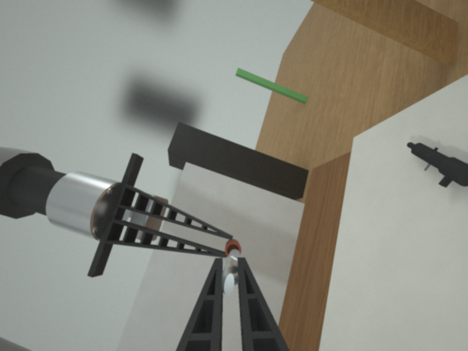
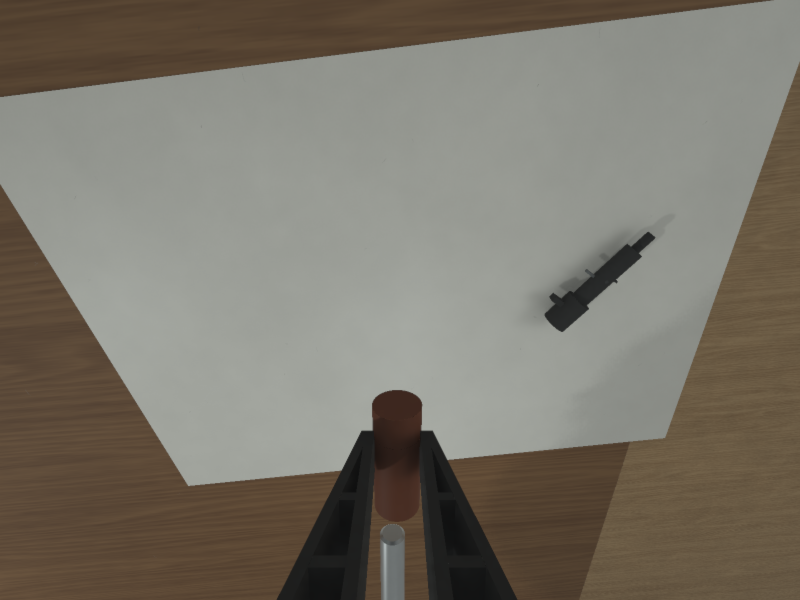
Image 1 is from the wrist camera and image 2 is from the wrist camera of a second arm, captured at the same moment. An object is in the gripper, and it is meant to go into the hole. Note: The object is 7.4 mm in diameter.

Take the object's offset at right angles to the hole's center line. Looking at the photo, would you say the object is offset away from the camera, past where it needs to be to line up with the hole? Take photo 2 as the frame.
Yes
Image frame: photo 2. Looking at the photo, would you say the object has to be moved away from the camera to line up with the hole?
No
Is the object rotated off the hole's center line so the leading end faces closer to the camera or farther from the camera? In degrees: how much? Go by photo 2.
2° farther
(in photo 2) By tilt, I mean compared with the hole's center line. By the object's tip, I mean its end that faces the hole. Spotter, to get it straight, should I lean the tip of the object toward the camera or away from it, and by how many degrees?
Toward the camera, 2°
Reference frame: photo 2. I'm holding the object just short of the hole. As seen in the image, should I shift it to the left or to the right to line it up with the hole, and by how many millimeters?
To the right, 1.4 mm
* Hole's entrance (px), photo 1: (233, 250)
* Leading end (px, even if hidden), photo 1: (234, 254)
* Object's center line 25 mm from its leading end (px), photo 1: (233, 259)
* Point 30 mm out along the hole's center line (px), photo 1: (233, 255)
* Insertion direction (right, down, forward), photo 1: [-0.01, 0.19, 0.98]
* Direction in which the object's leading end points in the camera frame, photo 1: [0.03, 0.20, 0.98]
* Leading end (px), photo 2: (392, 532)
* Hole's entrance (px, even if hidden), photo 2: (397, 502)
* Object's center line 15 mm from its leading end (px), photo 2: (392, 569)
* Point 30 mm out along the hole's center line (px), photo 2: (397, 575)
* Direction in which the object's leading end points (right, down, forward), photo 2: [0.00, -0.94, -0.34]
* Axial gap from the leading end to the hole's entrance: 13.4 mm
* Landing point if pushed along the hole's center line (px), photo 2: (392, 498)
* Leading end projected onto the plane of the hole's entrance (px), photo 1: (234, 252)
